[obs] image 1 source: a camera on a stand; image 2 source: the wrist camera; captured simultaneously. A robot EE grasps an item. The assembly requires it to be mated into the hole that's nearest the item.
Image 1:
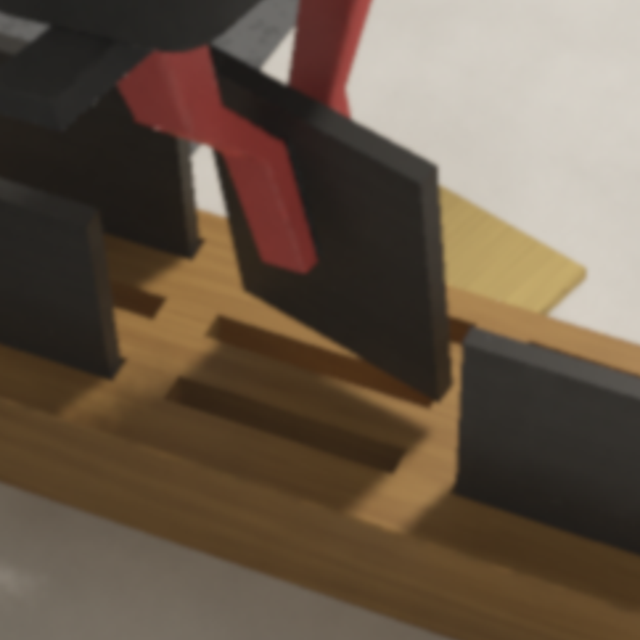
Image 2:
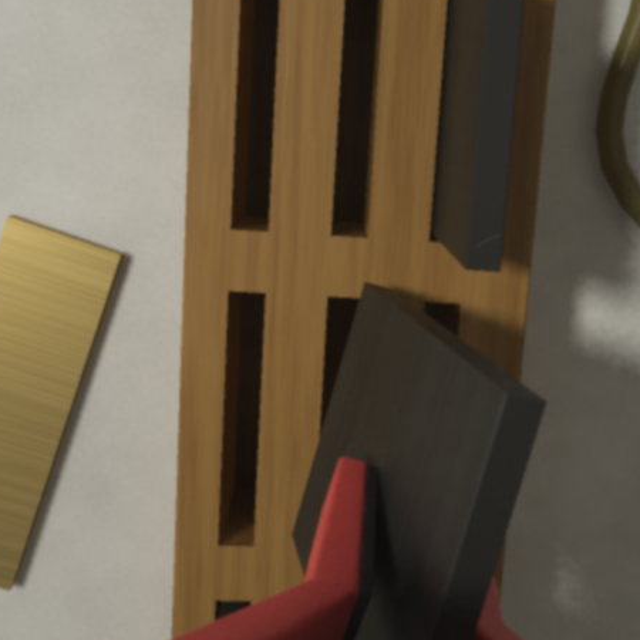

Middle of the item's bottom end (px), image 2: [340, 412]
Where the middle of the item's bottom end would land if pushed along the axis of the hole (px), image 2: [340, 397]
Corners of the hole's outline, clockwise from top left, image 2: [327, 296], [364, 298], [348, 549], [312, 548]

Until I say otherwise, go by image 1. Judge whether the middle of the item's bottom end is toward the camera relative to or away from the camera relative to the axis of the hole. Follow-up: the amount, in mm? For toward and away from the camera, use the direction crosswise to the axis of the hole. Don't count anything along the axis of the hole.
Toward, 2.6 mm
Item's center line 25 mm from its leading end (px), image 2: [369, 459]

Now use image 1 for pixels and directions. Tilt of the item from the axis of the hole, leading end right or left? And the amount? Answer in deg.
Right, 4.4°

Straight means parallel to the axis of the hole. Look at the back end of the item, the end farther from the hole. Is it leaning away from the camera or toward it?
Toward it
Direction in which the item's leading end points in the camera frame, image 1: [0.08, 0.36, 0.93]

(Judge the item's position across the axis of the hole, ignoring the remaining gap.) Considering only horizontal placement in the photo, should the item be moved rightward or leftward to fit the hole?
It should be moved leftward.

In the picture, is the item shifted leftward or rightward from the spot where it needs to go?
It's shifted rightward.
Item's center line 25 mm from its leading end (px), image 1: [336, 268]
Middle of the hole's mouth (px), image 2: [338, 425]

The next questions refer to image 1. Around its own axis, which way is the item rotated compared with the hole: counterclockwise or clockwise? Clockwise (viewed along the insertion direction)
Clockwise

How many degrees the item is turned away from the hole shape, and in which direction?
12.7° clockwise
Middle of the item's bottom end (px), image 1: [346, 338]
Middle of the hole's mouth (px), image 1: [322, 360]
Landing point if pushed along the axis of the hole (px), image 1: [347, 369]
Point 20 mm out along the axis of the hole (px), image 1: [319, 294]
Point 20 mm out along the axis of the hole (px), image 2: [338, 461]
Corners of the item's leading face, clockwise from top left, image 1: [257, 274], [453, 386], [439, 404], [243, 291]

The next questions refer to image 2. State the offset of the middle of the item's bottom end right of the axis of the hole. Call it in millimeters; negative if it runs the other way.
0.5

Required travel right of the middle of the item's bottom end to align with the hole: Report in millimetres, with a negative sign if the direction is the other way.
-0.5

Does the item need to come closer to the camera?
No.

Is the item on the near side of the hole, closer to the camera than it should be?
Yes
